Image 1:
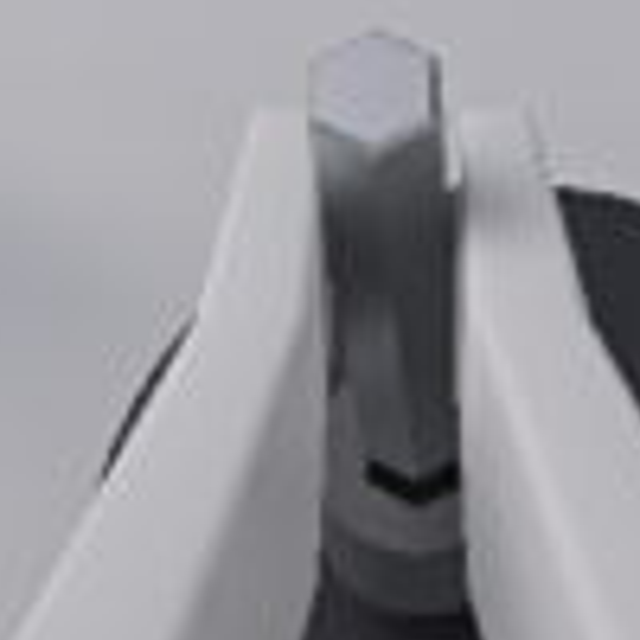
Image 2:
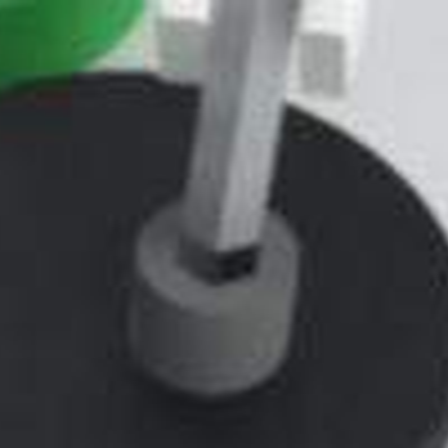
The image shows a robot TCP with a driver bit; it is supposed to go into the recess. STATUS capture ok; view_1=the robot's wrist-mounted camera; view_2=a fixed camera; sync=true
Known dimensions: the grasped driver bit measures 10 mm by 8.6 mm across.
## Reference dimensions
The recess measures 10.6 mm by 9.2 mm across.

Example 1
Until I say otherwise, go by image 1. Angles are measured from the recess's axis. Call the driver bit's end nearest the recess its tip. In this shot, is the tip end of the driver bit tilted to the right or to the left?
It's tilted to the right.
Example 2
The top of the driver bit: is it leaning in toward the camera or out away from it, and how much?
In toward the camera, 2.4 degrees
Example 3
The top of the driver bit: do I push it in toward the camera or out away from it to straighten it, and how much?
Out away from the camera, 2.4 degrees
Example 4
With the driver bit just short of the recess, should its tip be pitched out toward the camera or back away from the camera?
Out toward the camera
